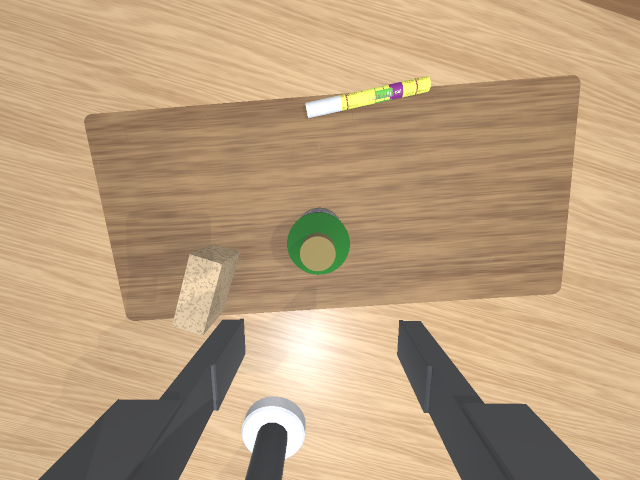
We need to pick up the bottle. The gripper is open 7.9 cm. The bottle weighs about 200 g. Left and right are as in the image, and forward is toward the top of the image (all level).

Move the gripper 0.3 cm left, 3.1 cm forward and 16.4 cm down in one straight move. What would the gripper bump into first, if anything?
Nothing

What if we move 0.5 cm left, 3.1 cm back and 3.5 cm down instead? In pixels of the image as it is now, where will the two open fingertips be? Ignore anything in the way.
[254, 350] and [372, 351]

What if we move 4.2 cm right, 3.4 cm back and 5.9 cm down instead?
[324, 335] and [428, 336]

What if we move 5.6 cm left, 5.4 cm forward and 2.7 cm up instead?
[71, 243] and [278, 244]

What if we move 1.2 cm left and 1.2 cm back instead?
[223, 356] and [374, 357]
